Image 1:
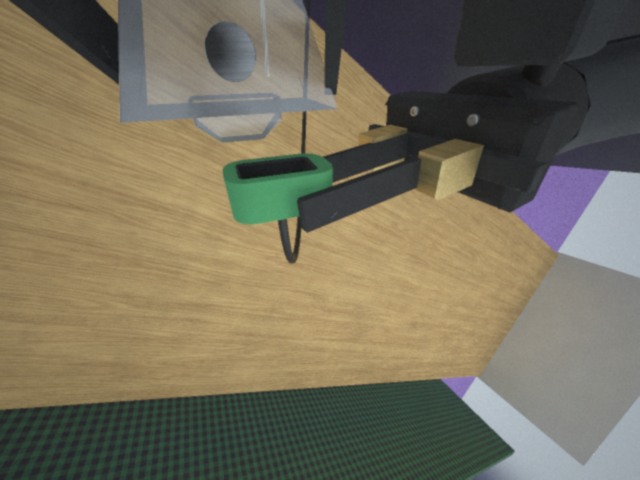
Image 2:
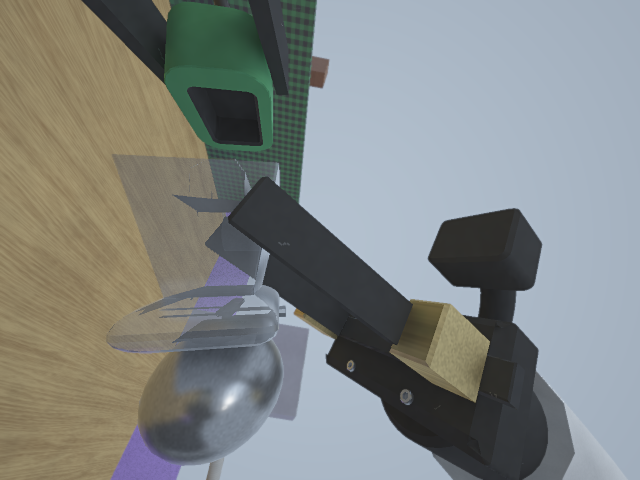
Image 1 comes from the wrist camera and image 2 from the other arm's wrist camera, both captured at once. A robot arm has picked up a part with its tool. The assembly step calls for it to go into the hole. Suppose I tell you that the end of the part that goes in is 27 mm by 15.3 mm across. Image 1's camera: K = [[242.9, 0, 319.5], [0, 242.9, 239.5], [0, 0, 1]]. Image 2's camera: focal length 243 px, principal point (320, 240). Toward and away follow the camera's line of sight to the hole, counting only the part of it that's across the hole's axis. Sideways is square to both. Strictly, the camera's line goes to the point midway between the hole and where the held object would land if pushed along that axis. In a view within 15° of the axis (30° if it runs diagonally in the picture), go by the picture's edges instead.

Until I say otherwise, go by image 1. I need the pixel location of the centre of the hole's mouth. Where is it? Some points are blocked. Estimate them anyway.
(276, 166)
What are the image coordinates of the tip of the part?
(242, 138)
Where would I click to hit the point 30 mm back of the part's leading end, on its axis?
(221, 25)
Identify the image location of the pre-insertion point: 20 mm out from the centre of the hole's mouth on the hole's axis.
(269, 107)
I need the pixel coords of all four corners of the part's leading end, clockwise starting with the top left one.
(220, 137), (261, 133), (264, 138), (221, 142)
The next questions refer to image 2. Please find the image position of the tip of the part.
(227, 167)
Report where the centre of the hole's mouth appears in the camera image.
(231, 122)
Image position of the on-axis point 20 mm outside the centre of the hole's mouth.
(230, 184)
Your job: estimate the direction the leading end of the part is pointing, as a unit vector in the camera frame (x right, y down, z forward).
[-0.02, -0.99, 0.10]
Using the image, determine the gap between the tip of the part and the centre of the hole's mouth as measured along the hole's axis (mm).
10.5 mm
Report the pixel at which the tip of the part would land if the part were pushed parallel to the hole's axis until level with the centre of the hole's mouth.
(227, 138)
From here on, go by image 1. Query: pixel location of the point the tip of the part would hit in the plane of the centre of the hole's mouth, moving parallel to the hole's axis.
(247, 167)
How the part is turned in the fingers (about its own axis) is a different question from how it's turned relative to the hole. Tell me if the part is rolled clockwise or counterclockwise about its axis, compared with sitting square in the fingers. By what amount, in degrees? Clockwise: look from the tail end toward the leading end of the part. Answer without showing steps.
Counterclockwise, 20.3 degrees
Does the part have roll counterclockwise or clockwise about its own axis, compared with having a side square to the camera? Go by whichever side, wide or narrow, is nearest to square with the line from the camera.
Counterclockwise
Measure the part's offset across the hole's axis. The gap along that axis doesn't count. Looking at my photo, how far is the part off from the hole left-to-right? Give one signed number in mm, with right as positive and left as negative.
-10.5 mm
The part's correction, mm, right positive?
10.5 mm
